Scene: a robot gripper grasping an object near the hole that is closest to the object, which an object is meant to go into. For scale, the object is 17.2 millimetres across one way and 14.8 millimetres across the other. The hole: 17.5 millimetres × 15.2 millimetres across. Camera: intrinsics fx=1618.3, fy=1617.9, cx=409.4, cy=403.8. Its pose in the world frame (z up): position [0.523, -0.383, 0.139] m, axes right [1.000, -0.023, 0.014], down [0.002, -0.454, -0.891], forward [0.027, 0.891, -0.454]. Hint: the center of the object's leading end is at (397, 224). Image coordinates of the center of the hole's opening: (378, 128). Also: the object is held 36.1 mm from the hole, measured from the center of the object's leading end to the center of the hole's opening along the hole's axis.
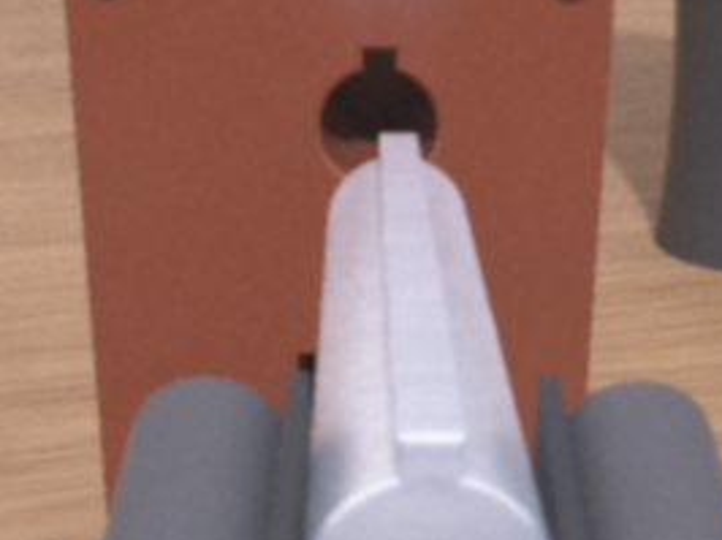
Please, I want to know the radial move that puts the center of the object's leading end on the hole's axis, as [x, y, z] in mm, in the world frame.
[-1.8, 0.0, -0.7]
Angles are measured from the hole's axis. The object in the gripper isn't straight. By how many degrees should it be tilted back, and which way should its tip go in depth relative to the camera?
6°, tip toward the camera
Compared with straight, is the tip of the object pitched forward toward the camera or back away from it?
The tip is pitched back away from the camera.
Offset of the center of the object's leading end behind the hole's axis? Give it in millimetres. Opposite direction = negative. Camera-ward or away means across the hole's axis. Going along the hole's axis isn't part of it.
-0.7
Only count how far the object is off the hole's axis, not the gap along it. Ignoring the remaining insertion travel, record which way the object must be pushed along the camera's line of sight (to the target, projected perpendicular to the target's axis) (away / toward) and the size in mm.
Away, 0.7 mm
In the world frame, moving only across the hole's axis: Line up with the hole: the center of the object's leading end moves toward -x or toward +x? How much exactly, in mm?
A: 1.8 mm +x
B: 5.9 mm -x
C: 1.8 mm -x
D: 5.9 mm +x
C
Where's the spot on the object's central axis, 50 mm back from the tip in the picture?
(410, 381)
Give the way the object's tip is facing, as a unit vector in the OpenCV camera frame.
[-0.03, -0.35, 0.94]
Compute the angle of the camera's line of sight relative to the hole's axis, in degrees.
17°
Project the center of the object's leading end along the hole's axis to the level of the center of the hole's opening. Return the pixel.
(392, 123)
